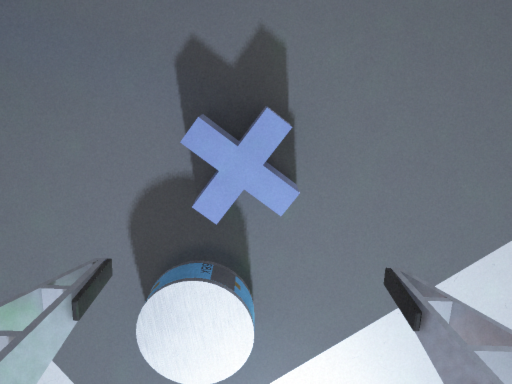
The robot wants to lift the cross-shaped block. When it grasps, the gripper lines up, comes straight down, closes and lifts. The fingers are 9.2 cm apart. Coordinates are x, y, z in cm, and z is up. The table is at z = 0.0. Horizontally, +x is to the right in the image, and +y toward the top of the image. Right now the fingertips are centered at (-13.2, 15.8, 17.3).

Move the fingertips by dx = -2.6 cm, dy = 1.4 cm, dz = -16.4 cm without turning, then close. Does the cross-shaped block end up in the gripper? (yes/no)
yes

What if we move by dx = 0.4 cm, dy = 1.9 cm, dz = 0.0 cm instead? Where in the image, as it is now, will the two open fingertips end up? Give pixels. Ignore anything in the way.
(119, 213) and (400, 222)

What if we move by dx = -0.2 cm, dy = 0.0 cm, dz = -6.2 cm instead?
(150, 212) and (341, 218)

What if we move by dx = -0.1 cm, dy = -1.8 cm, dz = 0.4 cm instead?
(110, 320) and (380, 328)

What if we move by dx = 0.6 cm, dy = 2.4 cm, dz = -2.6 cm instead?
(146, 179) and (384, 187)
